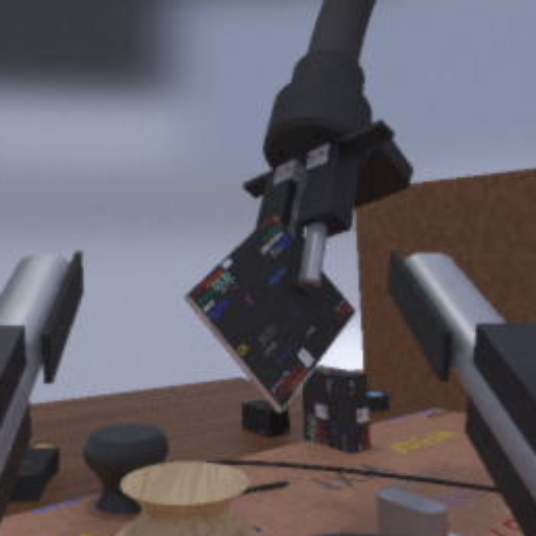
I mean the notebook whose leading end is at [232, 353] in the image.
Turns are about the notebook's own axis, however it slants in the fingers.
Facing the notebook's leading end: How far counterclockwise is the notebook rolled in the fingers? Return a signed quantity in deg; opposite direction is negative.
12
